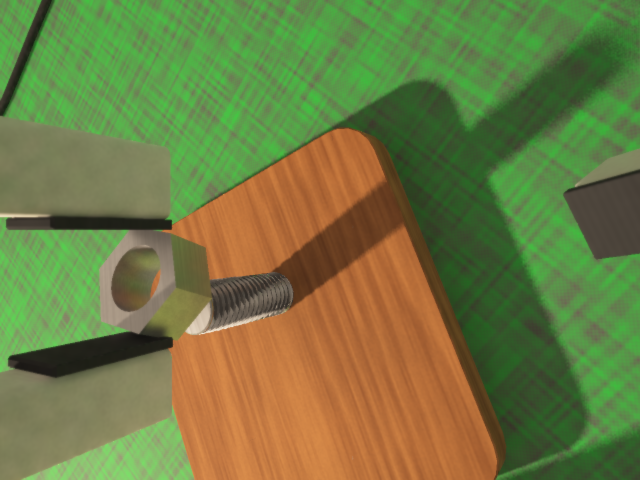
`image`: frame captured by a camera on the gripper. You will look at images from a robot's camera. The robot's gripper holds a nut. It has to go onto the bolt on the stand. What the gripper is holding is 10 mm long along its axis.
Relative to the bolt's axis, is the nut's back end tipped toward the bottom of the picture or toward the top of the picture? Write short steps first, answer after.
Leading end at [173, 288]
10 mm back along its center line: [136, 278]
If it were straight, that would be at [134, 293]
The difference has a component of 15.5 px toward the top of the picture
At about 5.28 px/mm, that's 15.5 / 5.28 = 2.9 mm
Its back end leans asin(2.9 / 10) = 17° that way, so its leading end points toward the bottom of the picture
Answer: up

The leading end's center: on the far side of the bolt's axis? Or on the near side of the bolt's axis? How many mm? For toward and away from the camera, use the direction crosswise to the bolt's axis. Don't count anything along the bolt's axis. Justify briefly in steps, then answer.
Leading end at [173, 288], bolt at [191, 309]
Gap along the axis ≈ 6.9 mm
Pushed straight on, it lands at [197, 285]
Its miss has a component of 8.9 px to the near side
Scale that way ≈ 3.42 px/mm
Offset = 8.9 / 3.42 = 2.6 mm
Answer: near side, 2.6 mm

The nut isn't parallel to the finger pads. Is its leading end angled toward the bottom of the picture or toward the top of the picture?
down

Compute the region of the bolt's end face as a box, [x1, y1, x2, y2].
[172, 282, 211, 335]

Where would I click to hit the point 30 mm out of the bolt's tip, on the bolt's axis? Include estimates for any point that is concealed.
[66, 331]

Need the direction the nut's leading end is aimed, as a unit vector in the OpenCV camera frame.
[0.48, 0.27, 0.83]

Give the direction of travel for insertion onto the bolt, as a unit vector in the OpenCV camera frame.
[0.50, -0.02, 0.87]
